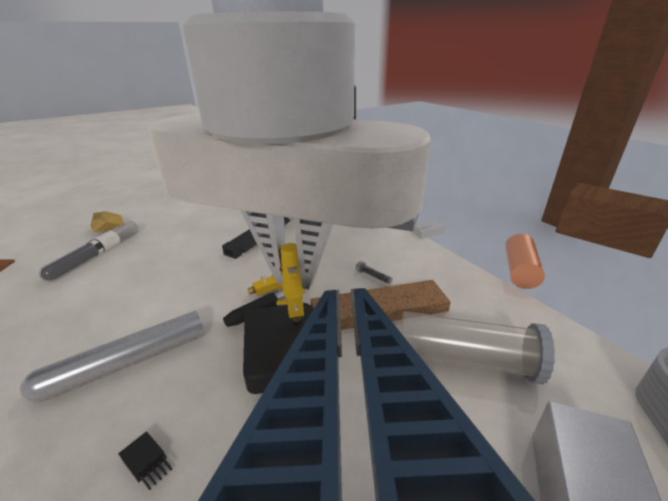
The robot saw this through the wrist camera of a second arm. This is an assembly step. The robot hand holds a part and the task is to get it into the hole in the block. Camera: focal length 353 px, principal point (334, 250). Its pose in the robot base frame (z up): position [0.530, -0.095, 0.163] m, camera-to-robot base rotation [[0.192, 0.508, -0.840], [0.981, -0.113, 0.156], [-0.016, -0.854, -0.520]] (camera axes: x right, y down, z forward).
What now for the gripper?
It's lined up and straight, so push it straight in.

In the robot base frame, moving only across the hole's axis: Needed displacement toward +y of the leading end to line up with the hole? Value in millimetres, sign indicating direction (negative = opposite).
0

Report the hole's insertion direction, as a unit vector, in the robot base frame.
[0.00, 0.00, -1.00]

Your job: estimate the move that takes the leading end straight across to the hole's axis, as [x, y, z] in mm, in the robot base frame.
[-0.1, -0.1, 0.0]

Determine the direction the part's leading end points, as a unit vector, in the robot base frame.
[0.00, 0.00, -1.00]

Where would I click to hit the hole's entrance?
(296, 321)

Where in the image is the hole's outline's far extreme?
(296, 317)

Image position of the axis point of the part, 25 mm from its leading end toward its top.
(293, 287)

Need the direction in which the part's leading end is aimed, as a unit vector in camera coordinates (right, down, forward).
[0.02, 0.86, 0.52]

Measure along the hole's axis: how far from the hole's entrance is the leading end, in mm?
2 mm

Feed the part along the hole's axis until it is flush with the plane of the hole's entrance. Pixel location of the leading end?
(296, 321)

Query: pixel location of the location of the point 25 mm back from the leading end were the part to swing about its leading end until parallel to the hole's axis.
(293, 287)

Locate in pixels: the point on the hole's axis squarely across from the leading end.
(296, 318)
